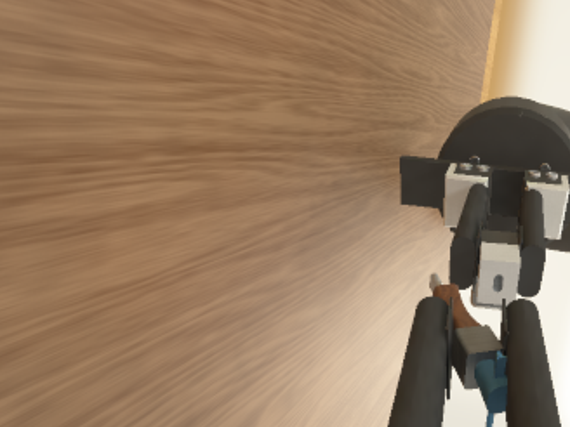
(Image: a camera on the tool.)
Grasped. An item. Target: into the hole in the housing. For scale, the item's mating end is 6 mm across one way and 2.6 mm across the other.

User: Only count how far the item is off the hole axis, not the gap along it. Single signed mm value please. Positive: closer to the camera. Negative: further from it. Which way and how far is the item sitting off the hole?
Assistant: 3.3

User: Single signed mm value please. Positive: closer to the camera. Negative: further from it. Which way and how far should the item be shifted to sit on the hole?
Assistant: -3.3

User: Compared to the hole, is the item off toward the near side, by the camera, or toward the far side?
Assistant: Toward the near side, 3.3 mm.

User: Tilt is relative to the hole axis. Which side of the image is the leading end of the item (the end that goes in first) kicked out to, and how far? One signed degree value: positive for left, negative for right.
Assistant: 21°

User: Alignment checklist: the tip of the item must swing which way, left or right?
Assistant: right

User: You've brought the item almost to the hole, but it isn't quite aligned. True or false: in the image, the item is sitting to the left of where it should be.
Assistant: True

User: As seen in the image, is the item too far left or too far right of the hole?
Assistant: Too far left
